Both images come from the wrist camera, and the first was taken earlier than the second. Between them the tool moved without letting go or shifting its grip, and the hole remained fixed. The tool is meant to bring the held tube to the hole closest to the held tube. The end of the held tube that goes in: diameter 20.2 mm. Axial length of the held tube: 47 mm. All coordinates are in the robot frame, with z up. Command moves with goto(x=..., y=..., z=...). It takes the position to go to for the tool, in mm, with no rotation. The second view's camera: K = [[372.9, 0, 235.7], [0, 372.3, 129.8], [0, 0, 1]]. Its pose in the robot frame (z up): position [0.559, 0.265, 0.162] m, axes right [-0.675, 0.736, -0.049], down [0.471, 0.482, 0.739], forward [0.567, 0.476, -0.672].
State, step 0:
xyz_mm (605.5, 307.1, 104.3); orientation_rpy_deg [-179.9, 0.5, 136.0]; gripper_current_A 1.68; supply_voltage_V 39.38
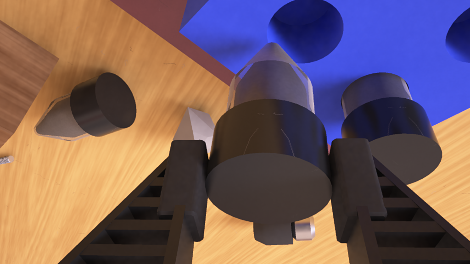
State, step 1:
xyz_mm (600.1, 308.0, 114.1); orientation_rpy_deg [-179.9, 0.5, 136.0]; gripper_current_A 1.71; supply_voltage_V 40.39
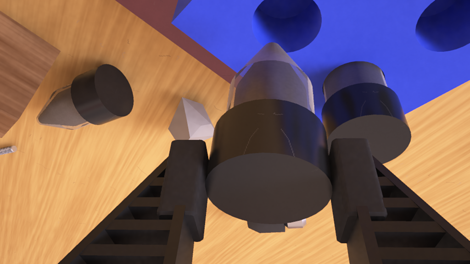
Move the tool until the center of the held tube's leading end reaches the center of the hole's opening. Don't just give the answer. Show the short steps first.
Now at (600.1, 308.0, 114.1)
Move by (-3.0, 3.5, -13.5)
x: 600.1 - 3.0 = 597.1
y: 308.0 + 3.5 = 311.5
z: 114.1 - 13.5 = 100.6
Answer: goto(x=597.1, y=311.5, z=100.6)
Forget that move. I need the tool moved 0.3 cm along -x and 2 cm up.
goto(x=597.1, y=308.0, z=134.1)
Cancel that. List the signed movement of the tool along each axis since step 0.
(-5.4, 0.9, 9.8)
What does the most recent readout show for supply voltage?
40.39 V
